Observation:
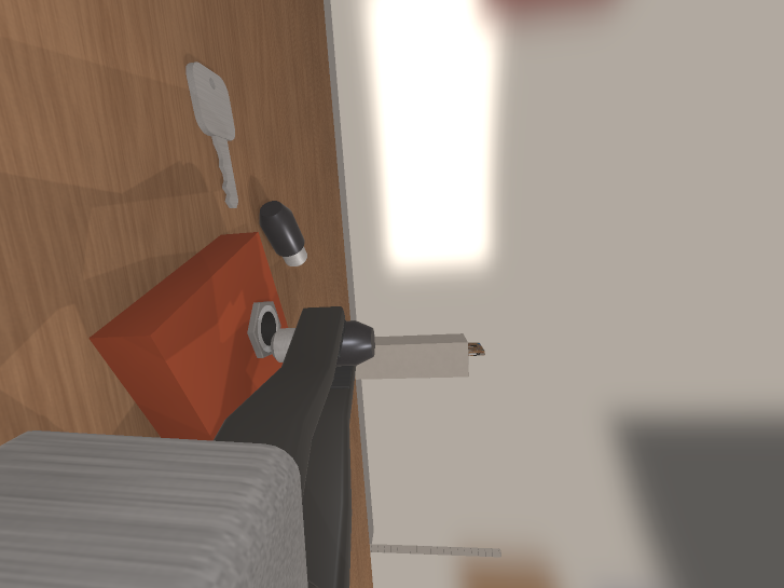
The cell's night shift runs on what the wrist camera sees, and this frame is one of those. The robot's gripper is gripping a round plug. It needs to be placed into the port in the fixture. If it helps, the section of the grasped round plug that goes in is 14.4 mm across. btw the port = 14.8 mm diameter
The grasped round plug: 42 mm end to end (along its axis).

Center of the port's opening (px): [268, 328]
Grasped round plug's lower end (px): [275, 345]
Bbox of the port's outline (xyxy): [260, 311, 276, 346]
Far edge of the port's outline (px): [276, 328]
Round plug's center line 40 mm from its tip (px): [368, 342]
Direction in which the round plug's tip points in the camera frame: [-0.99, 0.05, 0.11]
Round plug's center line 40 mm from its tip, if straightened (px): [368, 342]
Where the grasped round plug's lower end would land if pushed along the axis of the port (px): [270, 345]
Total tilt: 0°
